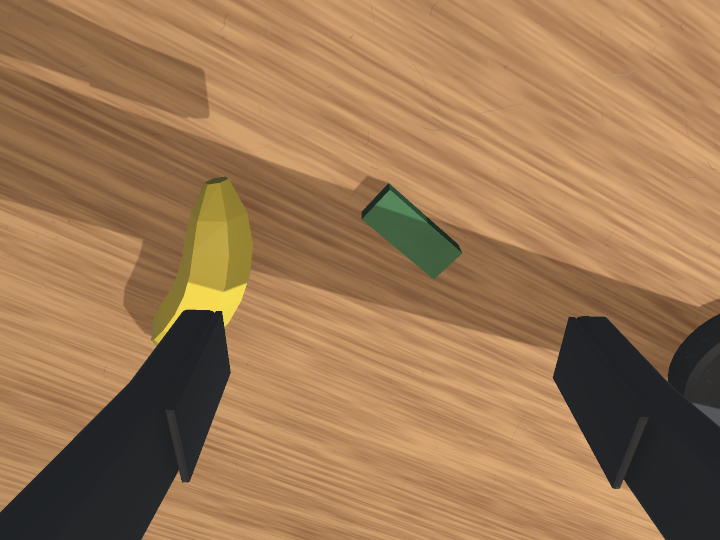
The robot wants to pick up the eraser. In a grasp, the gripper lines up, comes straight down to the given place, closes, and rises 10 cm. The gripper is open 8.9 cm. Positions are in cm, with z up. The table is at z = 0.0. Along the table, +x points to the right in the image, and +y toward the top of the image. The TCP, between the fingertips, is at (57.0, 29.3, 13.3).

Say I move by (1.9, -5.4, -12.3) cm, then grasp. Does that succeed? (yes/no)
no
